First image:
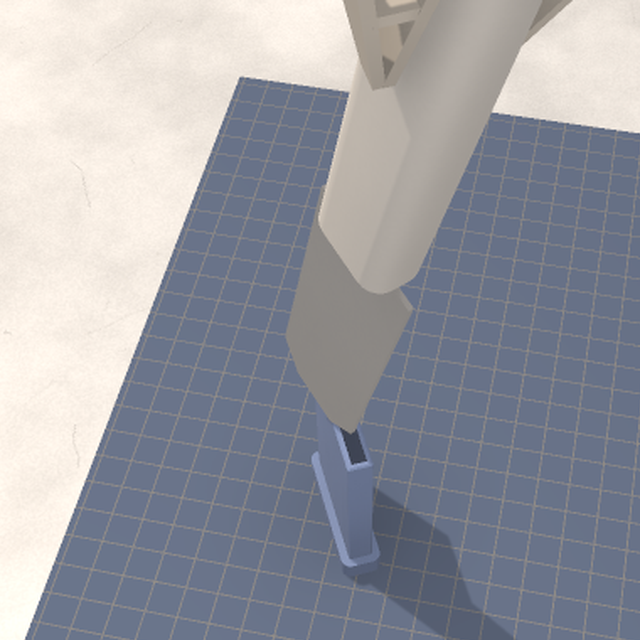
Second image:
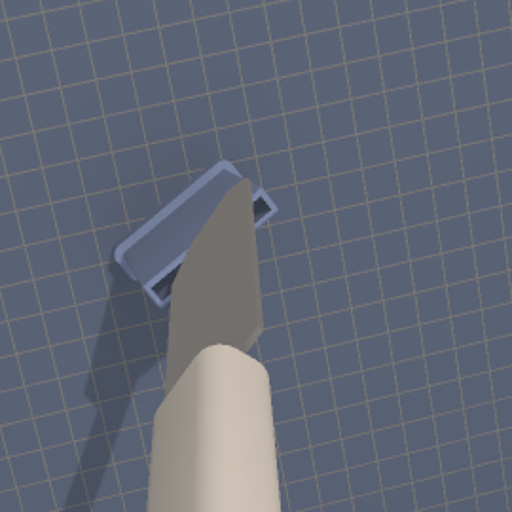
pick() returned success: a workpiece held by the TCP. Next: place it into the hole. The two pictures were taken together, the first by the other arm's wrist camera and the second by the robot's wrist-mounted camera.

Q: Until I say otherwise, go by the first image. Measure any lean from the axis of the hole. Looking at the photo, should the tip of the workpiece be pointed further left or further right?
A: It should be pointed further right.
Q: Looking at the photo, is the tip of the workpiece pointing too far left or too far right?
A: It's pointing too far left.
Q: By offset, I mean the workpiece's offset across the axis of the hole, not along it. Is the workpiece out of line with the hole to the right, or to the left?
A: left
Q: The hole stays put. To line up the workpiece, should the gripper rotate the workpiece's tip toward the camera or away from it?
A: Rotate the tip 14° toward the camera.
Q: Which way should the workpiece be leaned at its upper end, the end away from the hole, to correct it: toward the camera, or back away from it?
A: Back away from it
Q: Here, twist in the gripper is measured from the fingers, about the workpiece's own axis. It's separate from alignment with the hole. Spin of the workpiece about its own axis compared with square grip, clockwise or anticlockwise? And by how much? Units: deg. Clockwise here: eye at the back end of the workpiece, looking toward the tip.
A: 12° anticlockwise
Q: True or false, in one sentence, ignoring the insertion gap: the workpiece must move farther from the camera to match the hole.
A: False, it must not move farther from the camera.
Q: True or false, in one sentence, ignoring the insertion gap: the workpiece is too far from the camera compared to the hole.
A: True, it is too far from the camera.
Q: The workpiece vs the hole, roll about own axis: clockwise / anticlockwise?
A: Anticlockwise
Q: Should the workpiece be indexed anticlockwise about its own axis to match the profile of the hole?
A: No
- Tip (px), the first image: [315, 396]
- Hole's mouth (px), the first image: [342, 410]
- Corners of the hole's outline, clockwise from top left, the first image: [319, 362], [333, 359], [367, 461], [351, 464]
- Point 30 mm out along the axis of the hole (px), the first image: [340, 327]
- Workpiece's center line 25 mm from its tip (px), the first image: [330, 353]
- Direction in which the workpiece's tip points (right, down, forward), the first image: [-0.16, 0.28, 0.95]
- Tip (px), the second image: [210, 218]
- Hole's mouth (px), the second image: [211, 249]
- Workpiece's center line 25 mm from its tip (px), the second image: [210, 270]
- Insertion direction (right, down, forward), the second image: [-0.16, -0.28, 0.95]
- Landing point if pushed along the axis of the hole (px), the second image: [207, 217]
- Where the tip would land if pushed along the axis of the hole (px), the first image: [315, 403]
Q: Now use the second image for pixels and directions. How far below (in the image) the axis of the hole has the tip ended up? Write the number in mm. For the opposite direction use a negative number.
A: -6.4
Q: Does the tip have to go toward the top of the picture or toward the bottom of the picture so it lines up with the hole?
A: Down
